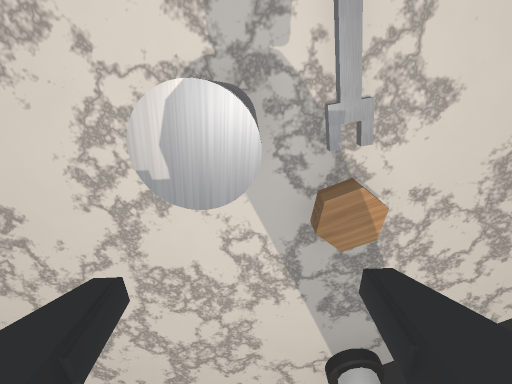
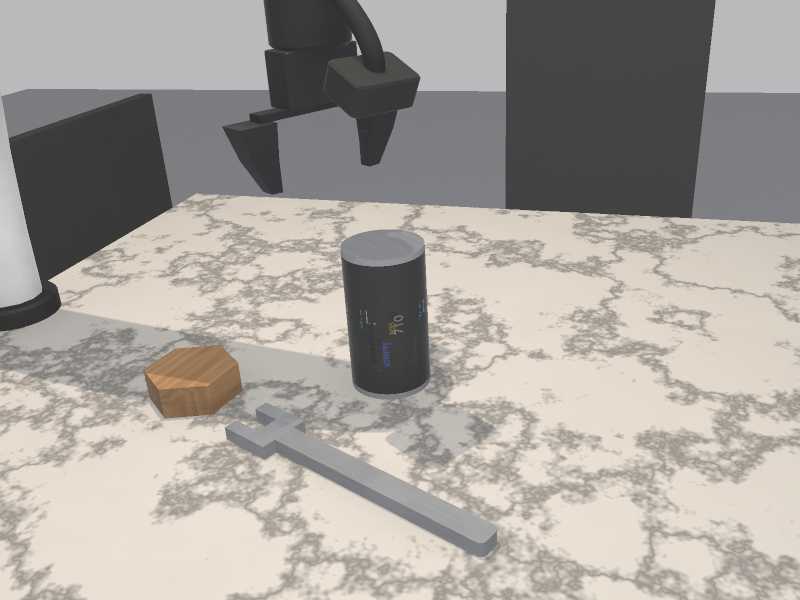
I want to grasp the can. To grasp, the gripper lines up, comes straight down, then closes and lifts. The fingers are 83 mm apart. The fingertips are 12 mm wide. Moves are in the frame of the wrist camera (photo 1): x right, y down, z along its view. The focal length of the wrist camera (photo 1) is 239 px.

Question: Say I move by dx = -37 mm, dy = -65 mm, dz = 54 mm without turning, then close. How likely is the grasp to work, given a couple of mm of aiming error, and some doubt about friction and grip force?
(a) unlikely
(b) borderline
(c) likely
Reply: b

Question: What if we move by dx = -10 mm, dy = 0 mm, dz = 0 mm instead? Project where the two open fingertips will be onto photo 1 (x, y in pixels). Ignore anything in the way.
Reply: (99, 288) and (332, 280)

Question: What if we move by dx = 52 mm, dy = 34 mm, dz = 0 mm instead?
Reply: (273, 383) and (505, 374)
